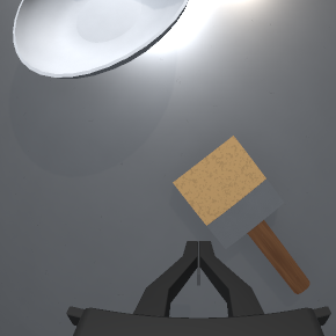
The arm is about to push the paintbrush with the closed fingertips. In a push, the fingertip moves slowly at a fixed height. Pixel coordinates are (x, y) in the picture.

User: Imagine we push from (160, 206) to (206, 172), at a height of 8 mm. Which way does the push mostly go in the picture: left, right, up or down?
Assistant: right

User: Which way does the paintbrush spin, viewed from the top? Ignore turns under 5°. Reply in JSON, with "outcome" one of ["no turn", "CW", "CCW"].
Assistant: {"outcome": "CW"}
